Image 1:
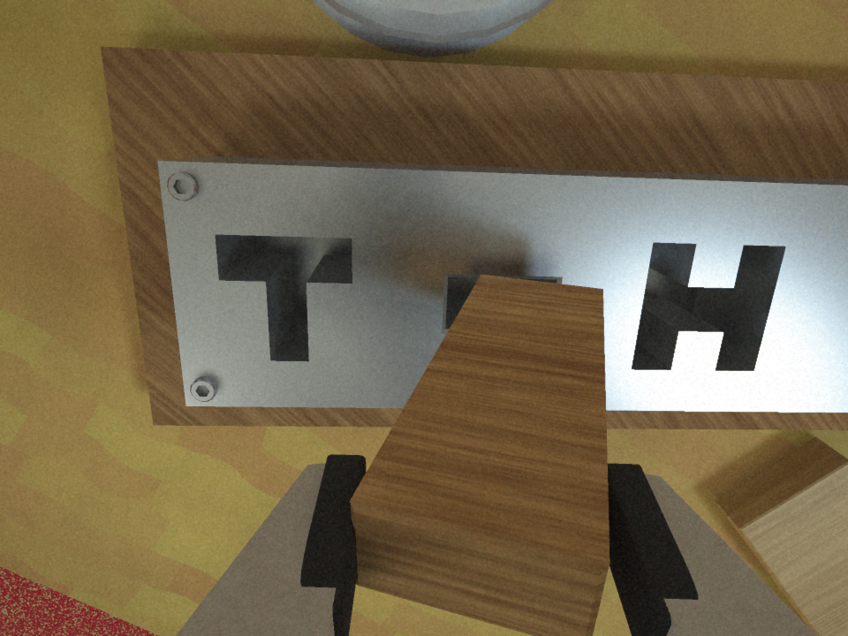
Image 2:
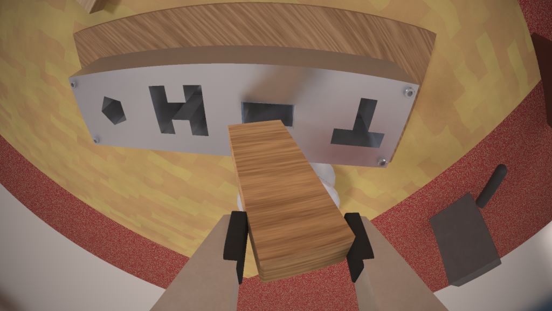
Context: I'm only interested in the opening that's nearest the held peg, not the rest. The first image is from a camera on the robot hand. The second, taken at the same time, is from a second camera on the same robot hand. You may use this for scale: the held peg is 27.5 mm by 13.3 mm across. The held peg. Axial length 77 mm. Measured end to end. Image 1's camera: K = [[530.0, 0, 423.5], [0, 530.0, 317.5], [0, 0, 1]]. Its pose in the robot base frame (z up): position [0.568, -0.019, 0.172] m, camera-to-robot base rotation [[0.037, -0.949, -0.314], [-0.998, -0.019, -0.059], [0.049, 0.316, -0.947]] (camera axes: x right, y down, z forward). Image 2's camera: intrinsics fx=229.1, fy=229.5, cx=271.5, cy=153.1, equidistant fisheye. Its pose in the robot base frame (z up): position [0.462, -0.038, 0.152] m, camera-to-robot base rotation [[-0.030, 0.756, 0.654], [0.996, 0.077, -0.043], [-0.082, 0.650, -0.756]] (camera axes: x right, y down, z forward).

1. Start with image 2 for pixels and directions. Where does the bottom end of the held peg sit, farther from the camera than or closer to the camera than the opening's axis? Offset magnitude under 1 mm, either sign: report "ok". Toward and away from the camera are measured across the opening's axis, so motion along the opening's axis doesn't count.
Farther
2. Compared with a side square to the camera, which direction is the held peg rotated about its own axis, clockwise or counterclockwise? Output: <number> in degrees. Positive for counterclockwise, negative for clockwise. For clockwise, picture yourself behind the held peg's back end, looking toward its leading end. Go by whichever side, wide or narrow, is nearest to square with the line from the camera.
-18
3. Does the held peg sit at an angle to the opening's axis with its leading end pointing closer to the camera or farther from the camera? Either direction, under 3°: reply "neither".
Farther
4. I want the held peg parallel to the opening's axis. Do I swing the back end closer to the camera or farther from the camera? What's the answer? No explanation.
Farther
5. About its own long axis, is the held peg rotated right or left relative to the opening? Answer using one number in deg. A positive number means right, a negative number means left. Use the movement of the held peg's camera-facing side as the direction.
0
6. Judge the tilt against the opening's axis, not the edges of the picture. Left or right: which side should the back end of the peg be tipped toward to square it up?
Left
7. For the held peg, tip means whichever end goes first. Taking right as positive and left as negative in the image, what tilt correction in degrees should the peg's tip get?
18°
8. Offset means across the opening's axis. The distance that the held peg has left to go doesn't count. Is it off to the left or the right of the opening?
left
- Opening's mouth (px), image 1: [501, 305]
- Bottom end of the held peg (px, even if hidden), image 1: [537, 306]
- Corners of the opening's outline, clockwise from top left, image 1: [448, 278], [558, 280], [552, 332], [445, 330]
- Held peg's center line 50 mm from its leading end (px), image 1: [505, 432]
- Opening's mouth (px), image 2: [268, 115]
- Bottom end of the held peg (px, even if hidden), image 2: [254, 132]
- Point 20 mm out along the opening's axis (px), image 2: [264, 136]
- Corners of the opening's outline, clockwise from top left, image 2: [242, 103], [294, 106], [292, 127], [243, 124]
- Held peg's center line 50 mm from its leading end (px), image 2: [281, 199]
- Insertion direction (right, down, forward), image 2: [0.08, -0.65, 0.76]
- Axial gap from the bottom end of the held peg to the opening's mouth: 12.4 mm
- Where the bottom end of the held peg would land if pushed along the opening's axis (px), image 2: [257, 120]
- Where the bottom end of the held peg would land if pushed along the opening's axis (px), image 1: [525, 292]
